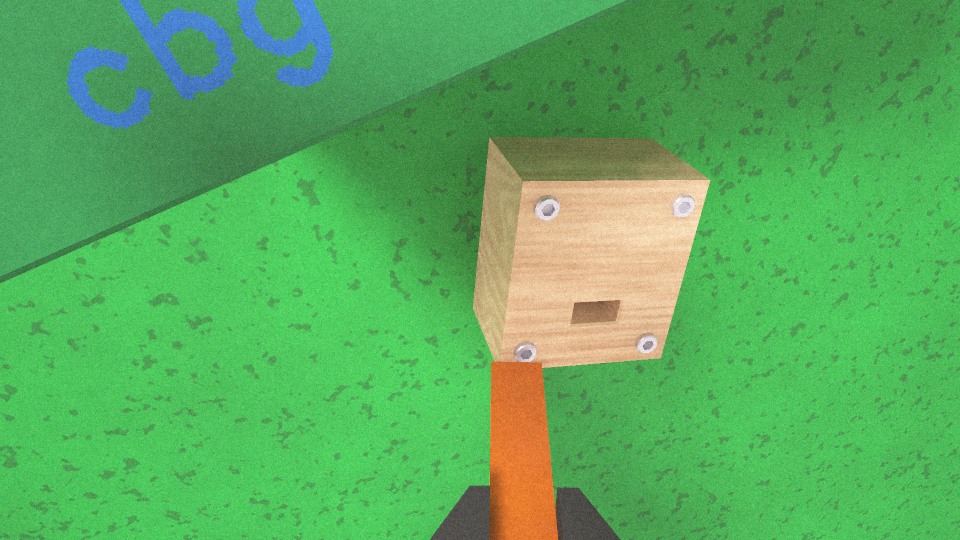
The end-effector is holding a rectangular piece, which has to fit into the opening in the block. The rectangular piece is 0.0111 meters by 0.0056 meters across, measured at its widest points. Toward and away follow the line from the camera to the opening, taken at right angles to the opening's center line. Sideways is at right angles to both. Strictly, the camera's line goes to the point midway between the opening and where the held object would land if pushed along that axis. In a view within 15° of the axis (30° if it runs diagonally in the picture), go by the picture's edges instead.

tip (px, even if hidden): (515, 369)
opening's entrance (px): (596, 313)
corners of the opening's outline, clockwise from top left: (575, 303), (621, 301), (616, 322), (571, 325)
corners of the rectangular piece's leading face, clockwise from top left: (494, 362), (537, 362), (536, 376), (494, 376)
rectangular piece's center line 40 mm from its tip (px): (521, 521)
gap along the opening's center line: 4 mm
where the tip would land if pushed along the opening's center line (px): (510, 358)
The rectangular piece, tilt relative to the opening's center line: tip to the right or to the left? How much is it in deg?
right, 13°
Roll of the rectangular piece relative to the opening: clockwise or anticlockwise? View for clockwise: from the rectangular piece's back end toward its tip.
anticlockwise
